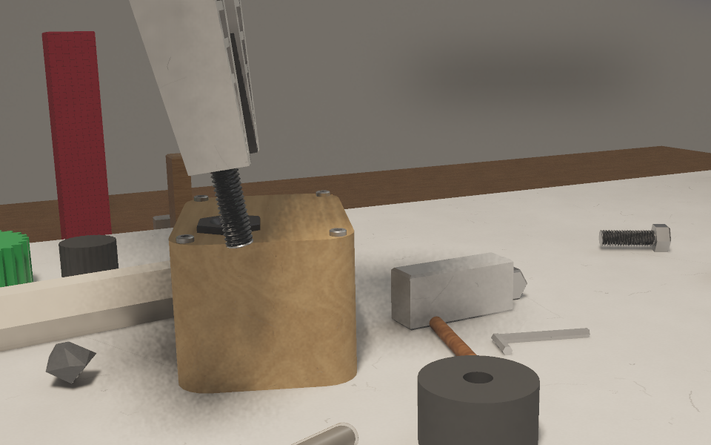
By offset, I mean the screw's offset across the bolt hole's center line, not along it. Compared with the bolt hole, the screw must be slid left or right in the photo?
Left
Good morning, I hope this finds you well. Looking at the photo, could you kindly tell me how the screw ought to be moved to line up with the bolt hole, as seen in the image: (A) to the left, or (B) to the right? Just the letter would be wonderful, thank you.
A
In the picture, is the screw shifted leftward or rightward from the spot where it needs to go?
It's shifted rightward.
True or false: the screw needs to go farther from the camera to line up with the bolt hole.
True
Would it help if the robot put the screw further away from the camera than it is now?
Yes
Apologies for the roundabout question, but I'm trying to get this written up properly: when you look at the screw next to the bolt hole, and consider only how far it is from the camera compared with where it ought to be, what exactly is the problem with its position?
It's too close to the camera
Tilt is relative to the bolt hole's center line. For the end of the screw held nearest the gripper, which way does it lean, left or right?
left
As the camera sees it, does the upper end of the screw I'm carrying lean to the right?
No
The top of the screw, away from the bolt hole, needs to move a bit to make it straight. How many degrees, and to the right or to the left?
8.9° to the right
